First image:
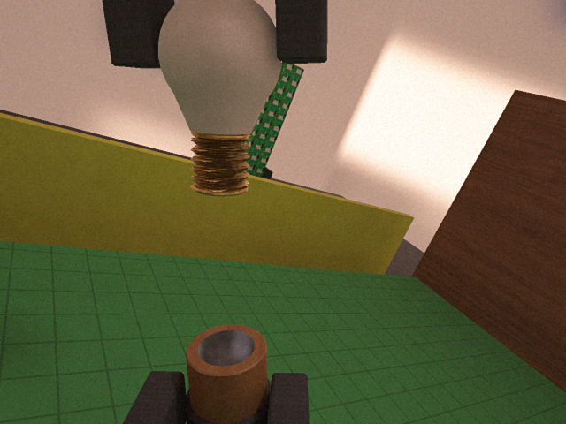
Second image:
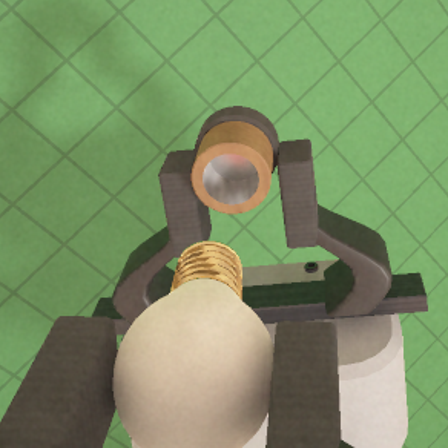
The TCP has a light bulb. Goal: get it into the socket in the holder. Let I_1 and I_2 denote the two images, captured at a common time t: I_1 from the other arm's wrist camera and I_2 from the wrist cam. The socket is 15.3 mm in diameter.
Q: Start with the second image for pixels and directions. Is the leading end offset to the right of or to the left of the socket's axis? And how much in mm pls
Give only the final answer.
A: left, 1 mm

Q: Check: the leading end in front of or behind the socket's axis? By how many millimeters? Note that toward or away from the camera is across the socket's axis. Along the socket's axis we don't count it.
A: in front, 2 mm

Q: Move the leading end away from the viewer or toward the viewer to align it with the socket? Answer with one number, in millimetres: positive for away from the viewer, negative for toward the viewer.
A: 2

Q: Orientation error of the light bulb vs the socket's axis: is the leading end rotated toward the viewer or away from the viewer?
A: away

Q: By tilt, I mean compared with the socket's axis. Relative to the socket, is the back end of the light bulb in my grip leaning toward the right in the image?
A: Yes

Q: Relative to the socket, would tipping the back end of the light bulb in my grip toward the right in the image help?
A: No
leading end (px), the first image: (220, 189)
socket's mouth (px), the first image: (226, 346)
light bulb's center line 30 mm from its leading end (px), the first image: (221, 57)
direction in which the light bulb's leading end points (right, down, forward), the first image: [-0.06, 0.96, 0.28]
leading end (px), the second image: (209, 267)
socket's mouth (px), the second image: (230, 179)
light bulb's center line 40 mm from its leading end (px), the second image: (190, 419)
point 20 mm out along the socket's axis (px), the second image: (222, 218)
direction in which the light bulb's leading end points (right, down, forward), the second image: [-0.05, -0.30, 0.95]
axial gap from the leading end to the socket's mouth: 43 mm
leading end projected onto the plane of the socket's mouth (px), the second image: (230, 172)
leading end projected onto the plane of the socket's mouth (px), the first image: (228, 341)
